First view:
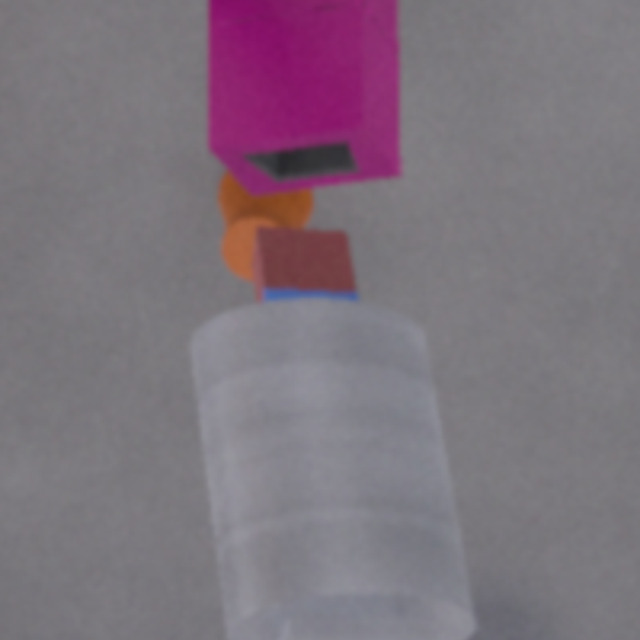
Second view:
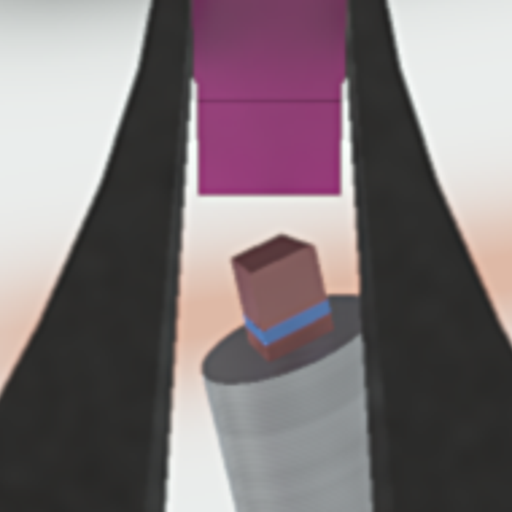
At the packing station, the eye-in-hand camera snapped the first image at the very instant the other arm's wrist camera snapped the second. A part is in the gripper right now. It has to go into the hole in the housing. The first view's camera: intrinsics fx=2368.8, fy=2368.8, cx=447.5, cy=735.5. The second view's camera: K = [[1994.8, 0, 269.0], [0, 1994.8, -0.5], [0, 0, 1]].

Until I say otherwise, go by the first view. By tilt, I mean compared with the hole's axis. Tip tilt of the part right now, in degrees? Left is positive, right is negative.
+6.9°

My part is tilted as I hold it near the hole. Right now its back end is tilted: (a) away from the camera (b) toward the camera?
b

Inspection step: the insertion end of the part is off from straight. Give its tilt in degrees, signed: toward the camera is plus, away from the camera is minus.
-15.2°

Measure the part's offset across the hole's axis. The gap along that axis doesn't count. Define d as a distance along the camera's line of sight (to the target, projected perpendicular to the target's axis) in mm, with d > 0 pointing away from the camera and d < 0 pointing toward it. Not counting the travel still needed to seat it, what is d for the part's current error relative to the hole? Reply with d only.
-2.5

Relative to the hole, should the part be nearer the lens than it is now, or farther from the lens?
Farther

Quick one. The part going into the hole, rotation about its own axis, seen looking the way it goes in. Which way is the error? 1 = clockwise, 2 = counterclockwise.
1

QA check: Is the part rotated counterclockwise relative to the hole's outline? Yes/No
No

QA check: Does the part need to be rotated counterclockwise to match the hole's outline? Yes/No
Yes

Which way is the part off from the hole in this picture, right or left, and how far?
Left, 0.9 mm

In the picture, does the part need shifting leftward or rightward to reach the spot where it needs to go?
It needs shifting rightward.

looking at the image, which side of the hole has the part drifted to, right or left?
left
